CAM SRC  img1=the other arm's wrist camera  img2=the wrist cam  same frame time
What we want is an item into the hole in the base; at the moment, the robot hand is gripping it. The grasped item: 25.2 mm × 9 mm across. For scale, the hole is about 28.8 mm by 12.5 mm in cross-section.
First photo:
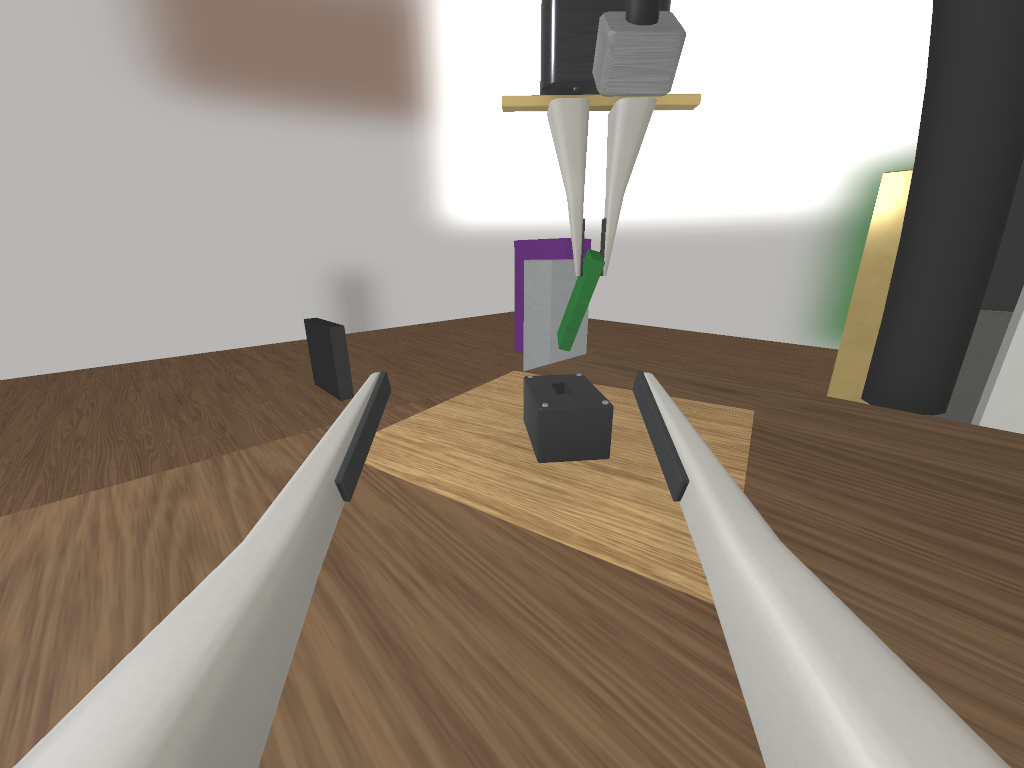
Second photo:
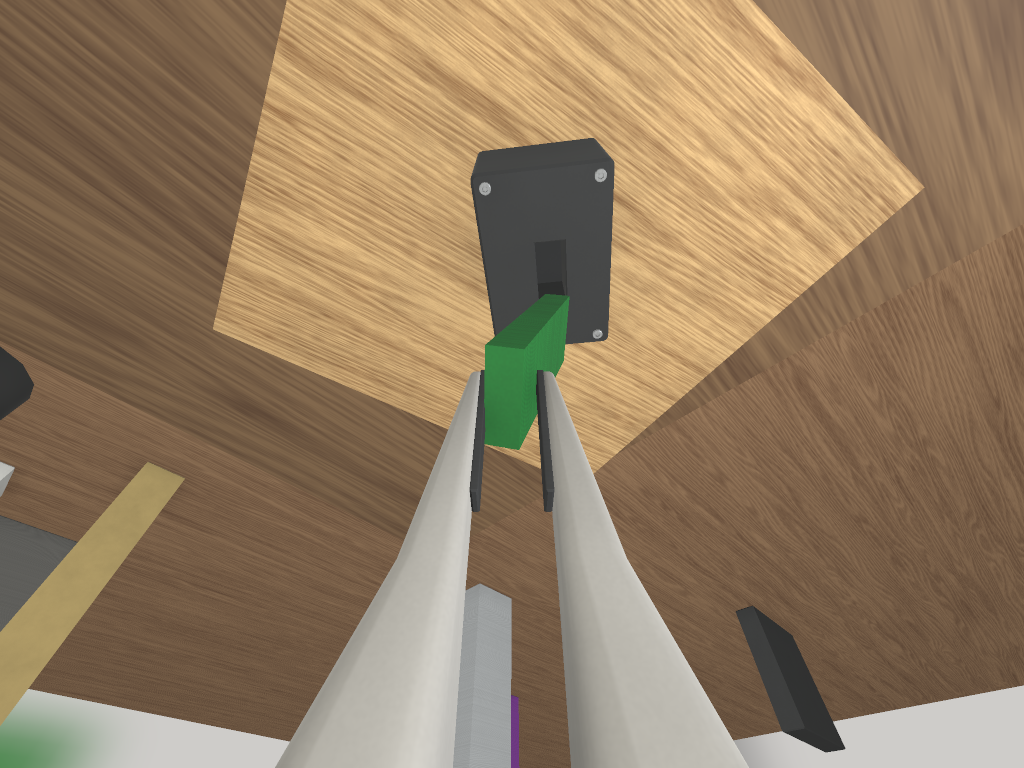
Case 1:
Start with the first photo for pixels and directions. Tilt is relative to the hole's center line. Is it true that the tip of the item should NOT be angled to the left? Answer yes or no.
yes
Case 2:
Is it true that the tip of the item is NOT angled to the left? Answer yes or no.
no
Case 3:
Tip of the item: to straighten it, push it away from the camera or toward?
Toward
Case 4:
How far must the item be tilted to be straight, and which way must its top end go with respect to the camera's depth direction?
16 degrees, top end away from the camera
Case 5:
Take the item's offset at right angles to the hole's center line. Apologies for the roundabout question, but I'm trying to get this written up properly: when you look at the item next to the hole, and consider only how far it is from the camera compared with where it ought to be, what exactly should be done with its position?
Move it closer to the camera
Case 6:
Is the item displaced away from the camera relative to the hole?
Yes
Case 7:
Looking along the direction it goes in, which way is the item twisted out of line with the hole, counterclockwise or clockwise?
It's twisted 6° clockwise out of line.
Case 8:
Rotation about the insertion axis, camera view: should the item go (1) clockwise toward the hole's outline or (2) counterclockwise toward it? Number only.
2
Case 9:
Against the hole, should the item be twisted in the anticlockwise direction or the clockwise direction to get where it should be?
anticlockwise
